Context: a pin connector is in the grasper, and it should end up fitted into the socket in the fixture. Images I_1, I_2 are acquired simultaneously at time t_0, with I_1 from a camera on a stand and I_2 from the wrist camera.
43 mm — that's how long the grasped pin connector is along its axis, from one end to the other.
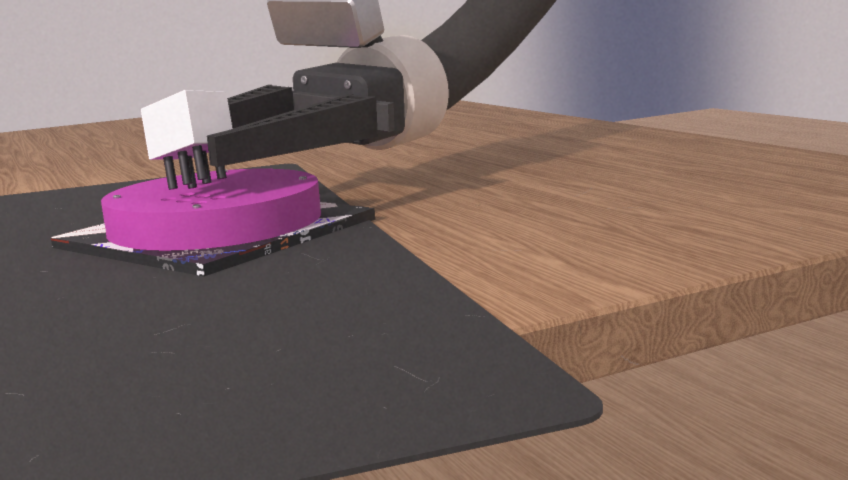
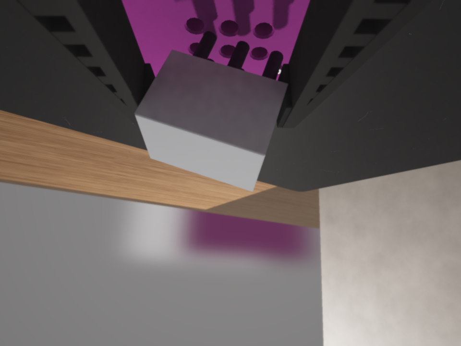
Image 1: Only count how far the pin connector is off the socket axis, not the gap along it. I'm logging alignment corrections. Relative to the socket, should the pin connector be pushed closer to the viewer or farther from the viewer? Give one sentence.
It should be pushed farther from the viewer.
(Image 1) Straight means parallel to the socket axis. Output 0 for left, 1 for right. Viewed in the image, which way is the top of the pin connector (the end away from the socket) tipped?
0
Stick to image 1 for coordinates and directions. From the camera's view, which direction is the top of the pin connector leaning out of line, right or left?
Left
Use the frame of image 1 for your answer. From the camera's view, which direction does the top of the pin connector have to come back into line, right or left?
Right
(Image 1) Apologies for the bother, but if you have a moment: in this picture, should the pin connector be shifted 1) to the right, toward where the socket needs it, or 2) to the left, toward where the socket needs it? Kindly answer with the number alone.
2
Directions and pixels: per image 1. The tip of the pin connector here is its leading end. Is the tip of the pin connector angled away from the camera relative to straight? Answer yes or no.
no
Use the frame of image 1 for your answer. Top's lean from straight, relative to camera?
18° away from the camera.
